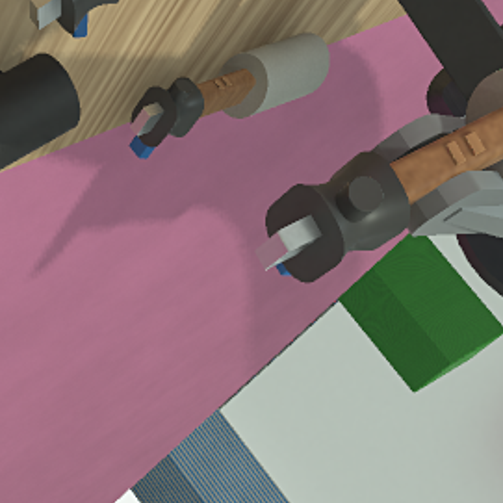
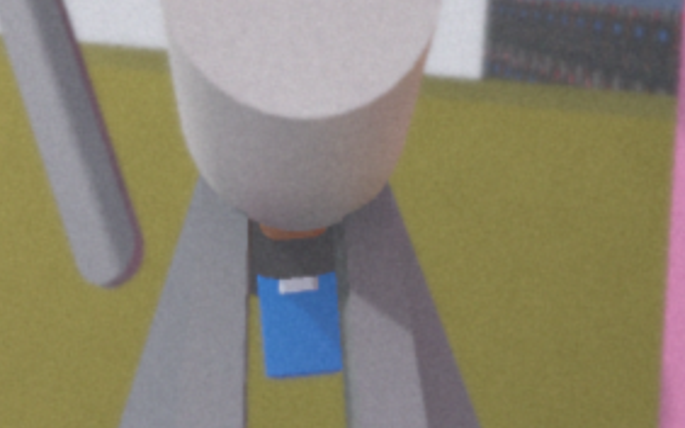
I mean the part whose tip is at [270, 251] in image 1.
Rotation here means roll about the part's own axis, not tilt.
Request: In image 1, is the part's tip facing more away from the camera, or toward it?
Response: toward
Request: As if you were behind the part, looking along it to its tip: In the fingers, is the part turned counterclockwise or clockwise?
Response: counterclockwise
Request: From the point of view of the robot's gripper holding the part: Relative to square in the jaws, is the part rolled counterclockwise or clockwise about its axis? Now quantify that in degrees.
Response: 5° counterclockwise
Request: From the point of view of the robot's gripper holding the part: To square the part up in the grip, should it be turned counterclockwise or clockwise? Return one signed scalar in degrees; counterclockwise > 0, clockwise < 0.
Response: -5
